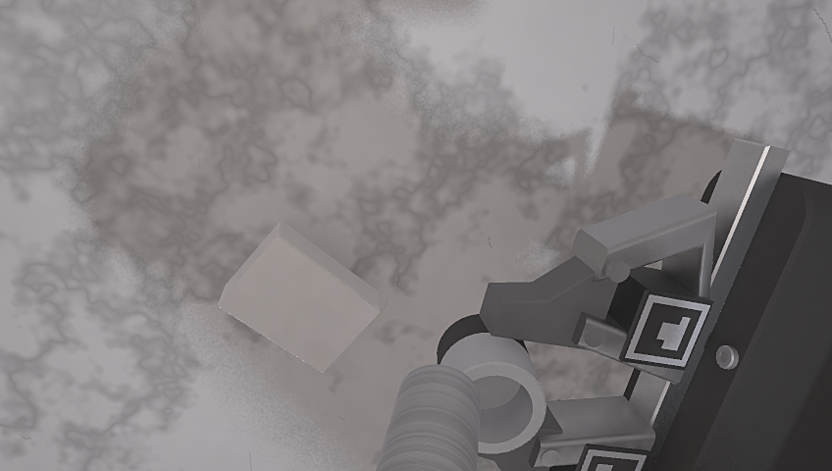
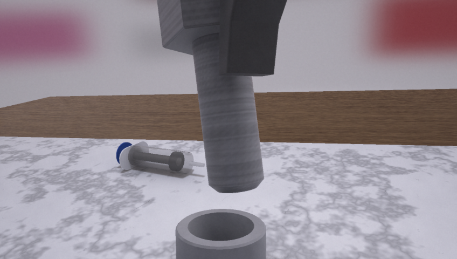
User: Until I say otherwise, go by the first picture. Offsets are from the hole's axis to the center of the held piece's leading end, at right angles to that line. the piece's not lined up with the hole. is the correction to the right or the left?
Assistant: to the right

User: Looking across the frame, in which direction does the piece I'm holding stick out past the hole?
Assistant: To the left.

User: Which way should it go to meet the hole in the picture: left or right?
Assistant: Right

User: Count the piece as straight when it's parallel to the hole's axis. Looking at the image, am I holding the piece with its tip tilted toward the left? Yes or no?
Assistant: No

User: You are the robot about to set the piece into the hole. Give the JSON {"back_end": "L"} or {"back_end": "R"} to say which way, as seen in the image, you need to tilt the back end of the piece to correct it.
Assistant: {"back_end": "R"}

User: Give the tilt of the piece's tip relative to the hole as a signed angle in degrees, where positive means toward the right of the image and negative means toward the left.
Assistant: +9°

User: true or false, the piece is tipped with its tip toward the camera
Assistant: true

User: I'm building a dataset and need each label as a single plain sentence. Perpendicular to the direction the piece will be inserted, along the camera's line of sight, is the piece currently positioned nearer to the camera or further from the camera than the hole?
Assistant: It is positioned nearer to the camera.

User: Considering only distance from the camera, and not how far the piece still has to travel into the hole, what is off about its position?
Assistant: It is too close to the camera
